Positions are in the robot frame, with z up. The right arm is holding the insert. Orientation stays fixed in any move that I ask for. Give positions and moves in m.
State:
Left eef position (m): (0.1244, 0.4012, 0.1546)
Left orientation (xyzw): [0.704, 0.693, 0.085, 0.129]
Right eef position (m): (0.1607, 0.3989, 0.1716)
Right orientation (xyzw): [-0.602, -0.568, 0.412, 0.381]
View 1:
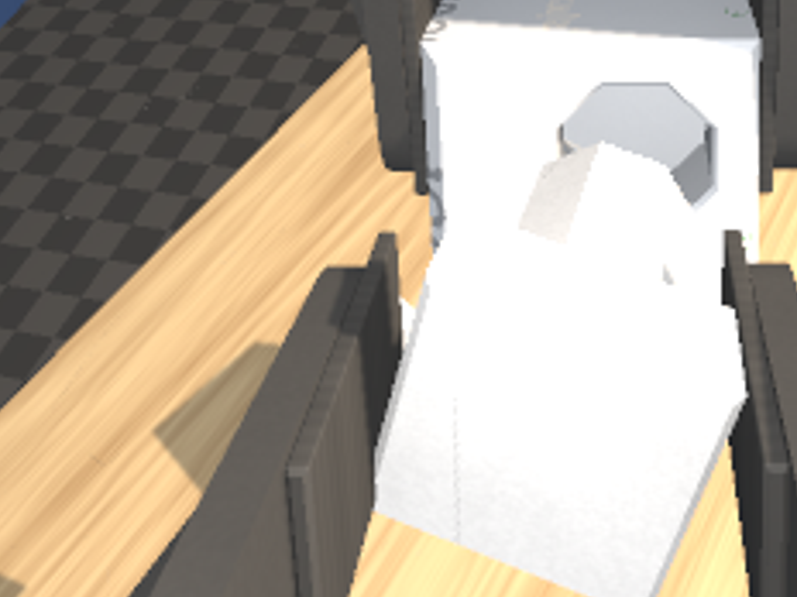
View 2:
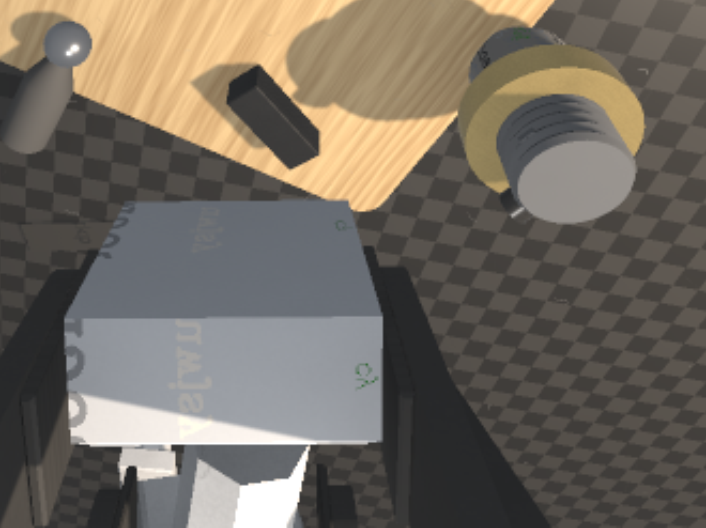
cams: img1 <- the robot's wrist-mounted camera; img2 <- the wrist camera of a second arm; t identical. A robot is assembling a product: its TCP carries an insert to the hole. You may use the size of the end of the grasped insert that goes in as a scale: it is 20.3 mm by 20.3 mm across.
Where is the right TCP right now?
(0.1607, 0.3989, 0.1716)
